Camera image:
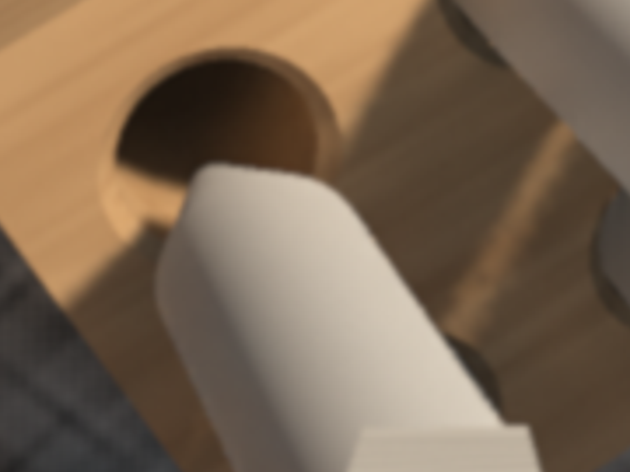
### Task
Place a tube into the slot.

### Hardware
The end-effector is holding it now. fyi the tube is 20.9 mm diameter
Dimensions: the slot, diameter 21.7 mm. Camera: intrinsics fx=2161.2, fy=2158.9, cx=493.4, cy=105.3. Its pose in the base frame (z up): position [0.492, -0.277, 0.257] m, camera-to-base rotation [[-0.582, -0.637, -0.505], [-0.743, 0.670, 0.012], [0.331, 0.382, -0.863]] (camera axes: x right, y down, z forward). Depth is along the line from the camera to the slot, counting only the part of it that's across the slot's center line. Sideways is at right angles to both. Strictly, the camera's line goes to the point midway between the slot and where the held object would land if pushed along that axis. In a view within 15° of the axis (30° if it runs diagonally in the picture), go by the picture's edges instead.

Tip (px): (213, 188)
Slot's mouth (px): (221, 162)
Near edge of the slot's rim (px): (176, 78)
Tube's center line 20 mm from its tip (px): (266, 278)
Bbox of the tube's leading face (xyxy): [189, 165, 238, 210]
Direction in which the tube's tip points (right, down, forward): [-0.36, -0.40, 0.84]
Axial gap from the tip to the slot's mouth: 0.0002 m
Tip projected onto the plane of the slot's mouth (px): (213, 187)
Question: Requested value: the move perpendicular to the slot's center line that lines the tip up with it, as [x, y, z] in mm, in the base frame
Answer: [1.5, -2.4, 0.0]
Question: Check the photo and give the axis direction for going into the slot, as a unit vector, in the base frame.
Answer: [0.00, 0.00, -1.00]
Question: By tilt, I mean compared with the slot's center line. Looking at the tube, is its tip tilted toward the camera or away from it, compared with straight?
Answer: toward
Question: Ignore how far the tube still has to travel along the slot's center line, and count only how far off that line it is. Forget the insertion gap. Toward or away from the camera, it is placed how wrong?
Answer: Too far away from the camera
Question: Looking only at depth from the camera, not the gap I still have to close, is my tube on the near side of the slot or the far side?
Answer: It's on the far side.
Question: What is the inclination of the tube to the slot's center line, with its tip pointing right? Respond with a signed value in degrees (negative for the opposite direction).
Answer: -1
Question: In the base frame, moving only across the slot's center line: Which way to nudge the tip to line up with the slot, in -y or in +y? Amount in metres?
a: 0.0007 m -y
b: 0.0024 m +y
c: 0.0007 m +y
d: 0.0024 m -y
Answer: d
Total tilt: 2 deg
